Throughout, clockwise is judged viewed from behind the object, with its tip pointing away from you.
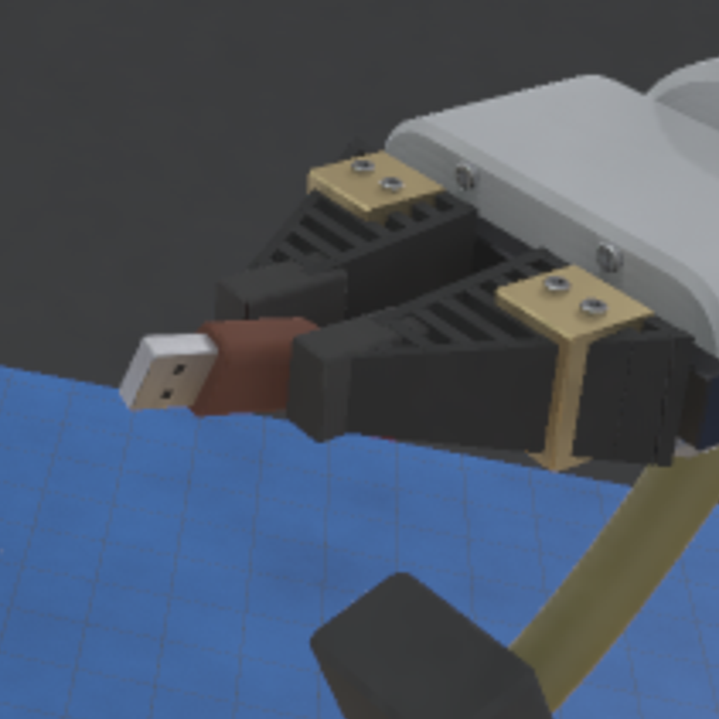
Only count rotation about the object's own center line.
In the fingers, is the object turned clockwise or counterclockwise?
counterclockwise

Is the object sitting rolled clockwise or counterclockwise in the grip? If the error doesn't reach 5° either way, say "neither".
counterclockwise
